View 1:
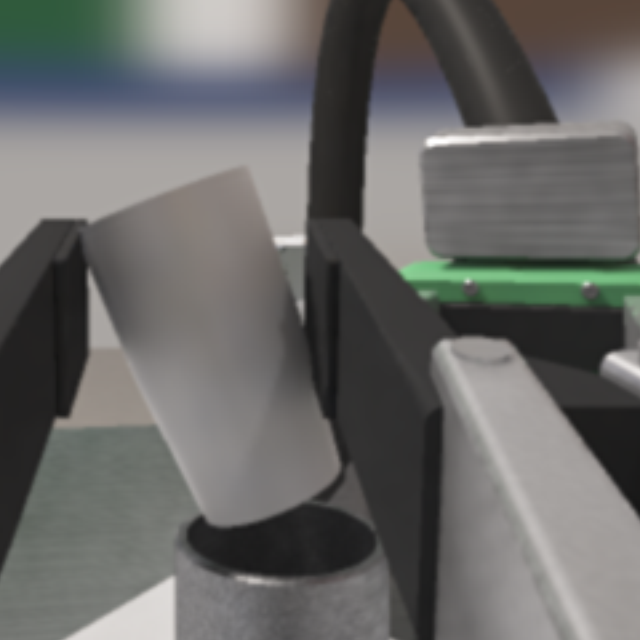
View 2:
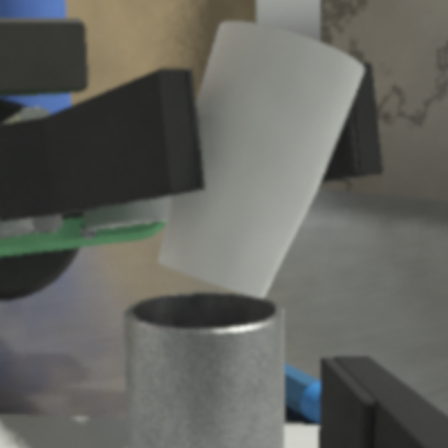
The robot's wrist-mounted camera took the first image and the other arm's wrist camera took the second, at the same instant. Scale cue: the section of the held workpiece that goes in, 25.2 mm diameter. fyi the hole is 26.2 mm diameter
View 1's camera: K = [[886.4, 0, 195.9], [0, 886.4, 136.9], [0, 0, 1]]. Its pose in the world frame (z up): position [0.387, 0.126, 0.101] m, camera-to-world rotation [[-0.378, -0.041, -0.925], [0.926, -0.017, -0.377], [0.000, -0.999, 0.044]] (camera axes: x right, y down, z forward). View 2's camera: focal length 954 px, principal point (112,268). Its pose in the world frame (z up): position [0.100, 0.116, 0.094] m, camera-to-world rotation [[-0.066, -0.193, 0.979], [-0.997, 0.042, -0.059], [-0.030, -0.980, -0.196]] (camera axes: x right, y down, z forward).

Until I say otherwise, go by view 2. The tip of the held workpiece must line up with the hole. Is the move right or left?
Left
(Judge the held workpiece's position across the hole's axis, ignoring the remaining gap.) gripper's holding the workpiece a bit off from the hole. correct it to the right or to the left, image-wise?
to the left
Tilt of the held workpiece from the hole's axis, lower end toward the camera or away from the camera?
Toward
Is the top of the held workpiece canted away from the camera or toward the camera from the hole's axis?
Away
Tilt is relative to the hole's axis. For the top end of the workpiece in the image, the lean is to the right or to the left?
right
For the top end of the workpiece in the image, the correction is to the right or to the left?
left
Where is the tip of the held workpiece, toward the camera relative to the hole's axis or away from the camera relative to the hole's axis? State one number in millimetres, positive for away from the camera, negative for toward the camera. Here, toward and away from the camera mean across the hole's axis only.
0
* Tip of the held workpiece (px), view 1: (272,490)
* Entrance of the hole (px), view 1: (280,534)
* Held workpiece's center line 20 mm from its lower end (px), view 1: (220,353)
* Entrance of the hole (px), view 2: (203,309)
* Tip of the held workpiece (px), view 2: (210,279)
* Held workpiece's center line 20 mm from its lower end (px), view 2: (247,174)
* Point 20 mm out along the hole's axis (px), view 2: (202,200)
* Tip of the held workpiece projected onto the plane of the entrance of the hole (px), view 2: (210,310)
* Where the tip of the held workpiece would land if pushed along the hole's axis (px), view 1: (273,531)
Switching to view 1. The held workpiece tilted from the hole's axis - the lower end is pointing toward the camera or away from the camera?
Toward
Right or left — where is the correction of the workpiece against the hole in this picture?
Right
